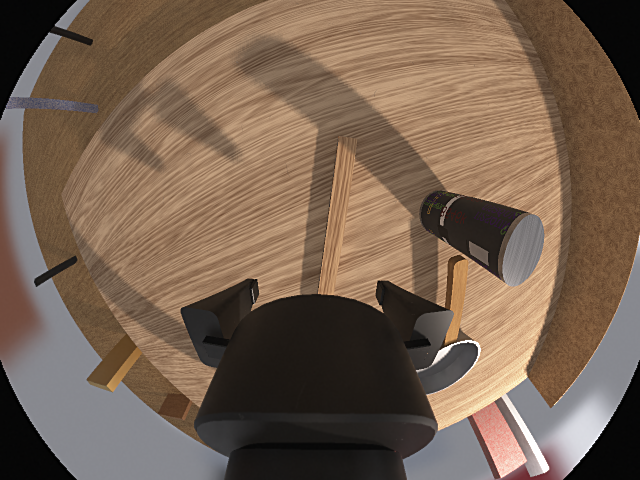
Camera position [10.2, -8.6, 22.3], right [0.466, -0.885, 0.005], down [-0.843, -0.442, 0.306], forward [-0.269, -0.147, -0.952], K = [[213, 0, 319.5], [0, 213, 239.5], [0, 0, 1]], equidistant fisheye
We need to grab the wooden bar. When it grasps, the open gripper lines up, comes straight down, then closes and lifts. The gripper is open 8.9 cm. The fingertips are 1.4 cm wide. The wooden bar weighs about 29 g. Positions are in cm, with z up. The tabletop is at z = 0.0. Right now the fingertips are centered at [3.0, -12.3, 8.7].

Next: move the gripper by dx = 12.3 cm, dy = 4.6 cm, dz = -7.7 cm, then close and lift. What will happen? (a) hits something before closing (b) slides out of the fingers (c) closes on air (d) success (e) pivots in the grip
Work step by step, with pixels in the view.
Open fingertips: [289, 125] and [379, 128]
Their height above the table: 1.1 cm
Way in: clear.
Between the pads: nothing. They close 0.5 cm to the side of it.
Answer: c
